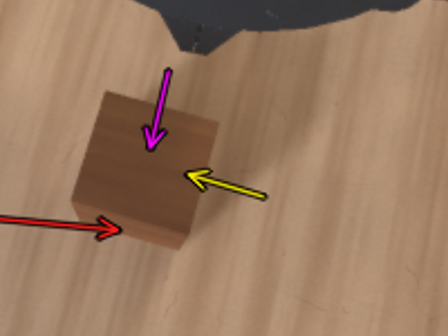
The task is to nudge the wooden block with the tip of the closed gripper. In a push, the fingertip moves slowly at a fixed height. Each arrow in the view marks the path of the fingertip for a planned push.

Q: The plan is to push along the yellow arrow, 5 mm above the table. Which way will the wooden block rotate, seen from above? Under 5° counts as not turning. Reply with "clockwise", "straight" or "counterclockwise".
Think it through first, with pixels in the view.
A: The push goes from [263, 196] to [188, 174].
In the view, it goes mostly left.
The center of mass is at [144, 175]. Projected to the push's height, it's at [143, 185].
The push's line passes above the center of mass.
Pushing left, above the center of mass, turns it counterclockwise.
Answer: counterclockwise
